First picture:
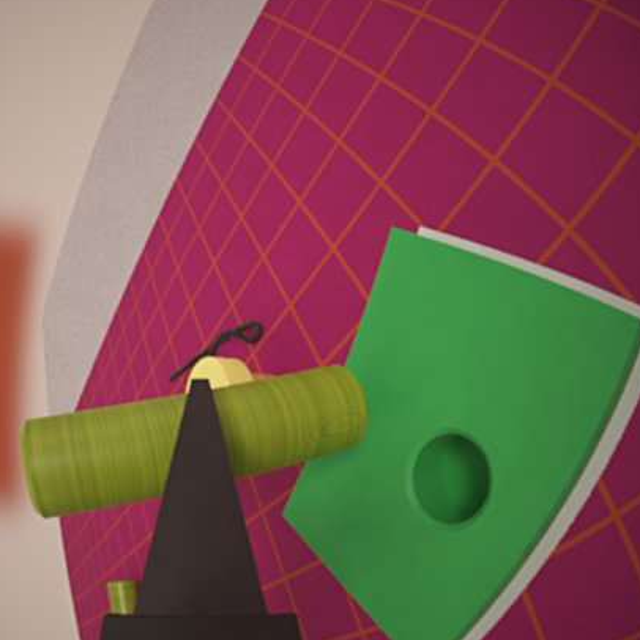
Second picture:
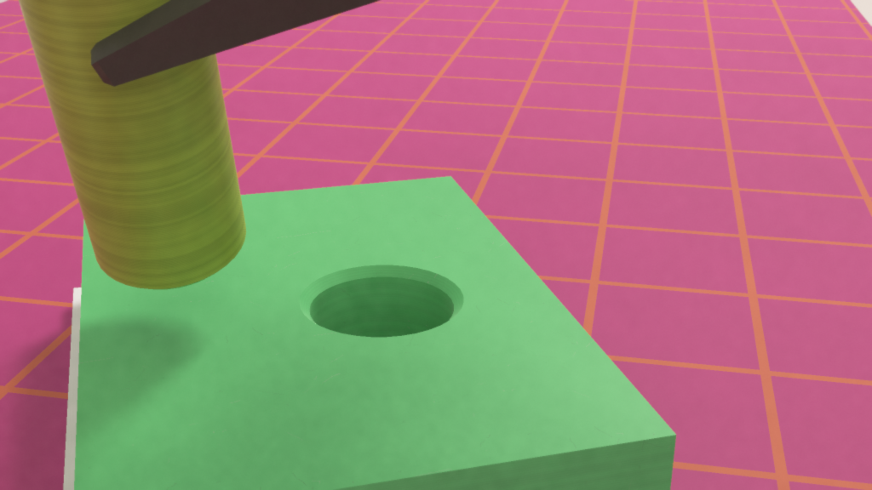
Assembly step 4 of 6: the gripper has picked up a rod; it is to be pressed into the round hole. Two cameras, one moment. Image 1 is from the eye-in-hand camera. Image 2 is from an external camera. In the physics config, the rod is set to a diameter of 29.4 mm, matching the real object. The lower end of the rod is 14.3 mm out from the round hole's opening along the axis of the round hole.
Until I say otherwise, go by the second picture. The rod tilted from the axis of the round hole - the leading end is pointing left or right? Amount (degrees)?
Right, 4.1°
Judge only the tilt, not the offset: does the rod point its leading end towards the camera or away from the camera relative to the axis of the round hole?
Away
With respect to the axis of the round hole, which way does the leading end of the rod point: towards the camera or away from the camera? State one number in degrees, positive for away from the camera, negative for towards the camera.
17.4
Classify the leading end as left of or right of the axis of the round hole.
Left
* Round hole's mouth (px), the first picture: (446, 480)
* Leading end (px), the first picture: (345, 405)
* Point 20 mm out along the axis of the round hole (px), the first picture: (413, 489)
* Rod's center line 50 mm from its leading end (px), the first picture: (210, 437)
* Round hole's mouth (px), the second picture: (381, 298)
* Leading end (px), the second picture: (173, 245)
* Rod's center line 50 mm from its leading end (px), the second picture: (120, 21)
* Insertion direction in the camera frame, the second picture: [-0.01, 0.92, 0.39]
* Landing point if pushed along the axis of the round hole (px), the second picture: (179, 310)
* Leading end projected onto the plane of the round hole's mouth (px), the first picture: (371, 405)
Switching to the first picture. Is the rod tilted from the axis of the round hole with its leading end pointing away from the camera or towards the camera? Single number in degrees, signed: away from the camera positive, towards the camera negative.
-15.2
